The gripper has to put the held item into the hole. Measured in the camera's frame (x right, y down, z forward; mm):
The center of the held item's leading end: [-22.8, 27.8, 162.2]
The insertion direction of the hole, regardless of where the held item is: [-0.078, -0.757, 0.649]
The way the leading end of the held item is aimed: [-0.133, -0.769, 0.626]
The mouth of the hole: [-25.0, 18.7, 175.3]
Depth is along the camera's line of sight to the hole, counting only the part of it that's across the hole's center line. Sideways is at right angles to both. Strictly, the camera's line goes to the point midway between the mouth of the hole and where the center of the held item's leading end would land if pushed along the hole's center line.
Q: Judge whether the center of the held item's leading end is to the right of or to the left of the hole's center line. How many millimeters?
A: 0 mm
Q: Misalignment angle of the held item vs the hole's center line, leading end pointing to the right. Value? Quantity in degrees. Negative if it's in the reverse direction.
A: -3
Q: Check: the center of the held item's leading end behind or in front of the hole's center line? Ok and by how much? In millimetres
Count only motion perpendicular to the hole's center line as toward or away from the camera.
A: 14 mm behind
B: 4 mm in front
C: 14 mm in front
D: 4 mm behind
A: B
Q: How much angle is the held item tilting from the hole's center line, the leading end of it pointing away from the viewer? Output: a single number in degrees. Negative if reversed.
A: -1
